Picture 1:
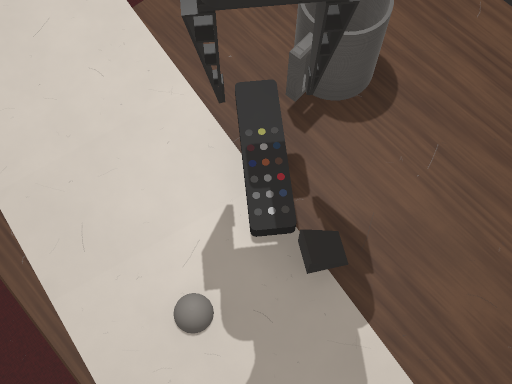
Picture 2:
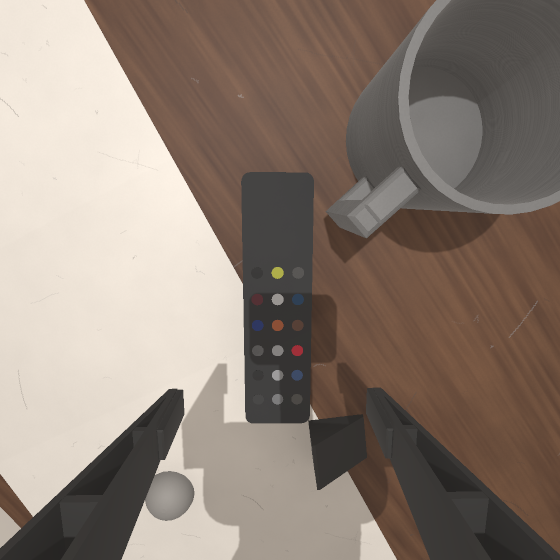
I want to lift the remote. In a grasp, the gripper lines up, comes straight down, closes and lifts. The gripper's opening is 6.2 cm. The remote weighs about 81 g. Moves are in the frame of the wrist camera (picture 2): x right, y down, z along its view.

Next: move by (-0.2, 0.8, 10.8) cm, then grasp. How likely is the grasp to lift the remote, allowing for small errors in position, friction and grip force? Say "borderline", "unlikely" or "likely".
borderline
